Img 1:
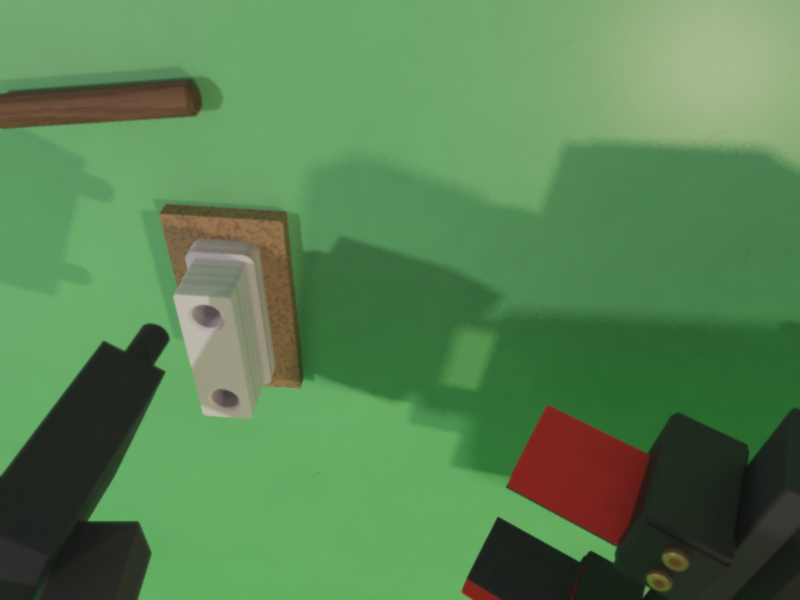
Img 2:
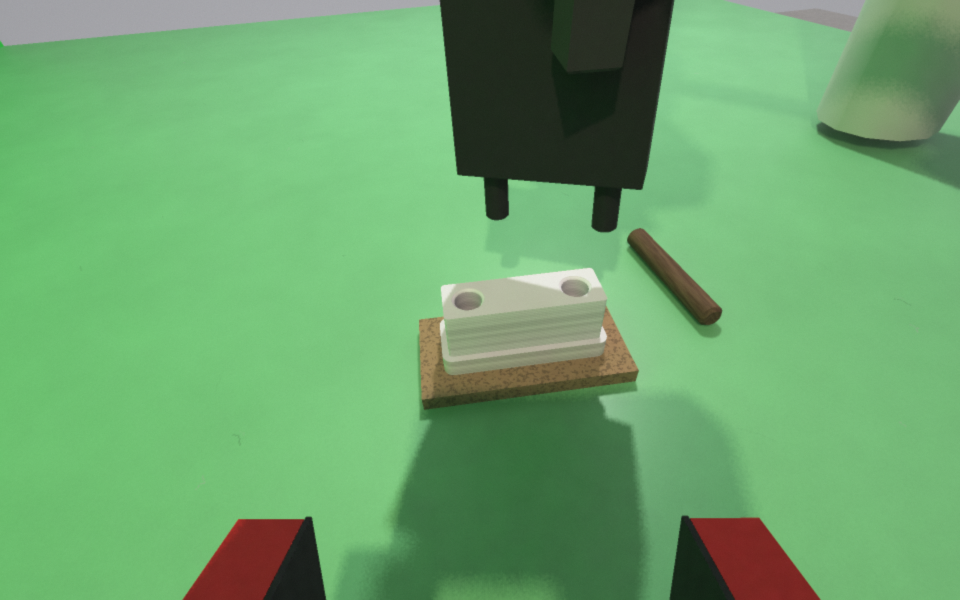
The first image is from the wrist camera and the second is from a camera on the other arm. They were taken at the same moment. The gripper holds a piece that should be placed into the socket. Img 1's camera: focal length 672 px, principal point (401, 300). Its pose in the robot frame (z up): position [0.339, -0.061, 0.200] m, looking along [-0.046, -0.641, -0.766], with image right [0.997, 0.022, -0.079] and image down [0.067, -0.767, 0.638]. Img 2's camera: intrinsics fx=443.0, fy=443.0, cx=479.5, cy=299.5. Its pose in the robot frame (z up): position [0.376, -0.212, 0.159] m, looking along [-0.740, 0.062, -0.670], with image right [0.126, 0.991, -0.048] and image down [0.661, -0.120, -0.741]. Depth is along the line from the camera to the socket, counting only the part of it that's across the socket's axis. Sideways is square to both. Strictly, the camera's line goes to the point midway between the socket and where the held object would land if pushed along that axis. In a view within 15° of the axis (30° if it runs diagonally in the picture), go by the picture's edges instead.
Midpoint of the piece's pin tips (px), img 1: (140, 369)
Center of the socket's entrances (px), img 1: (215, 361)
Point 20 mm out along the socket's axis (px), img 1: (192, 418)
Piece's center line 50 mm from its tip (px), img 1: (17, 554)
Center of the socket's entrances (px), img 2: (521, 292)
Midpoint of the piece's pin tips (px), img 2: (548, 221)
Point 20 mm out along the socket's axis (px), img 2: (523, 234)
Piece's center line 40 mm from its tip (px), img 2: (552, 68)
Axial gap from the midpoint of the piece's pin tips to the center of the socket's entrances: 14.4 mm
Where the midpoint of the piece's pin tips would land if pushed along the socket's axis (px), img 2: (545, 261)
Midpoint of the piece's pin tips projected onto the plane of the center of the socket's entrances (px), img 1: (160, 330)
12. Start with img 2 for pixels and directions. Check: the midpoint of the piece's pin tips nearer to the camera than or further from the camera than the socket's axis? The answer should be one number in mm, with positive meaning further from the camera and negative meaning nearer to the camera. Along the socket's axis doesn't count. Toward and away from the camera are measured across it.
15.3
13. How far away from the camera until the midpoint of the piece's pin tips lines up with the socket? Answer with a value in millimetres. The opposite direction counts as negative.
-15.3
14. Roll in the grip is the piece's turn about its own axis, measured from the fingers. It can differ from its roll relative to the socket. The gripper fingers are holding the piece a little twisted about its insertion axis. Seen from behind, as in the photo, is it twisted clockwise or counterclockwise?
Clockwise
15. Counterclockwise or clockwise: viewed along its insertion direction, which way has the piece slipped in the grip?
It has slipped clockwise in the grip.
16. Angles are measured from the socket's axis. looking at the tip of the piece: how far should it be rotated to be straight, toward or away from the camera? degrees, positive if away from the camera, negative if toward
+6°
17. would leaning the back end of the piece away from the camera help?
no
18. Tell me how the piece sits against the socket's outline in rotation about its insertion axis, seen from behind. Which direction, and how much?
Clockwise, 28 degrees
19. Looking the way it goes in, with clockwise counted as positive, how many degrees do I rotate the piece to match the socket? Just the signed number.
-28
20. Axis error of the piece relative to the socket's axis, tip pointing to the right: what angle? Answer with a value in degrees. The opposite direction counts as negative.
2
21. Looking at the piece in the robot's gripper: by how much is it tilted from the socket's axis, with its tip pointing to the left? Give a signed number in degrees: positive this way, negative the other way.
-2
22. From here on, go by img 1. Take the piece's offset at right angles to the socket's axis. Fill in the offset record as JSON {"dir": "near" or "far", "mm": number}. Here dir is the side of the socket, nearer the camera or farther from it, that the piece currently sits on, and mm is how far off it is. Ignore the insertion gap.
{"dir": "near", "mm": 3.1}
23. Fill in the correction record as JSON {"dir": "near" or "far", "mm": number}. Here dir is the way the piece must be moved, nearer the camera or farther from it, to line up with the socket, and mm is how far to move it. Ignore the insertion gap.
{"dir": "far", "mm": 3.1}
